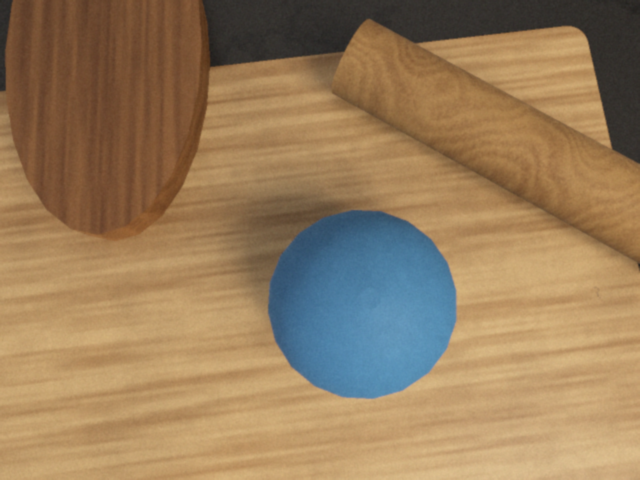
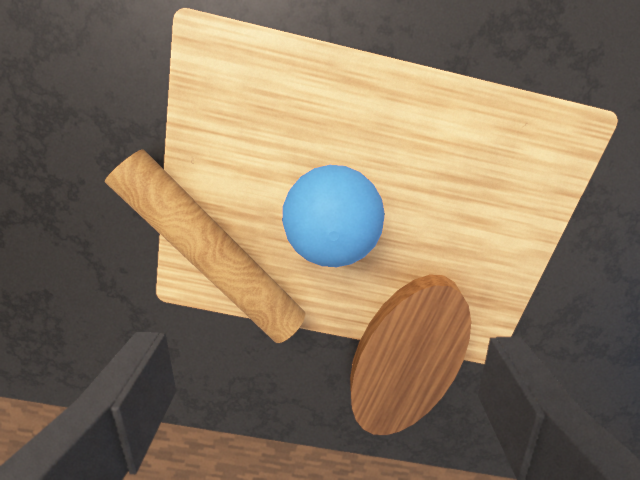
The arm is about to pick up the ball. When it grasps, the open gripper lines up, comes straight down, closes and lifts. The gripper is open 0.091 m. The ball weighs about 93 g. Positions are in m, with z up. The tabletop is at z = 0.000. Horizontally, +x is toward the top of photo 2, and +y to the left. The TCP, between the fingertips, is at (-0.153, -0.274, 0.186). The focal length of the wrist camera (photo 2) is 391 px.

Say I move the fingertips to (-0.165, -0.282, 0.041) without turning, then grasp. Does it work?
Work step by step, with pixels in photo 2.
Open fingertips: (269, 225) and (410, 226)
Their height above the table: 0.041 m
Way in: clear.
The fingers overlap it by 0.026 m from their tips.
Width at the pads: 0.063 m
Once gripped, the pads press on it about 10° from head-on.
Weight: about 93 g
Center of mass: (333, 216), 0.003 m horizontally from the middle of where it's gripped
The pads can hold that.
Answer: Yes

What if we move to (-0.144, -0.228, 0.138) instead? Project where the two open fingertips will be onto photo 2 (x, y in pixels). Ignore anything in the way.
(96, 260) and (324, 262)

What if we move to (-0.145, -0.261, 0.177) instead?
(133, 321) and (432, 325)

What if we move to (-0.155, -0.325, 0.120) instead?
(337, 267) and (541, 269)

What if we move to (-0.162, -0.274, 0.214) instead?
(133, 472) and (520, 479)
